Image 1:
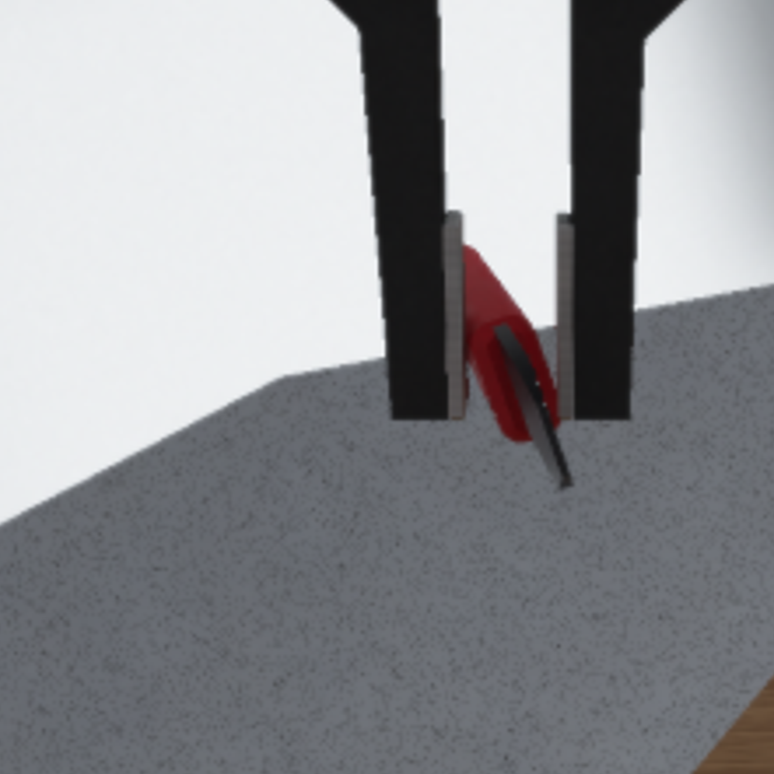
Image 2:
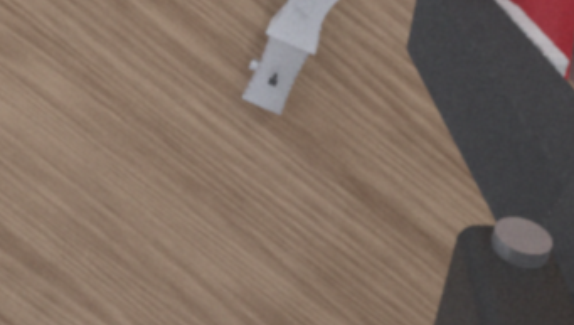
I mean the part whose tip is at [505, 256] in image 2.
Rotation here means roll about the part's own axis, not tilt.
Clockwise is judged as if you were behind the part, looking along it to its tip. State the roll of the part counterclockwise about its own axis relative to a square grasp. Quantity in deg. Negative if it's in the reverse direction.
-18
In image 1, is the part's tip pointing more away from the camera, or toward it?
toward
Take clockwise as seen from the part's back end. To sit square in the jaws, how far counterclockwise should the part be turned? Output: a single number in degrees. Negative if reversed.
+18
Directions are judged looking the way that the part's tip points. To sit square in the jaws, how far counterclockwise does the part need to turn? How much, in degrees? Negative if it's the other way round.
+18
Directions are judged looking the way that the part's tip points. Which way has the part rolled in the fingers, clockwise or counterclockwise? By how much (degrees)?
clockwise, 18°
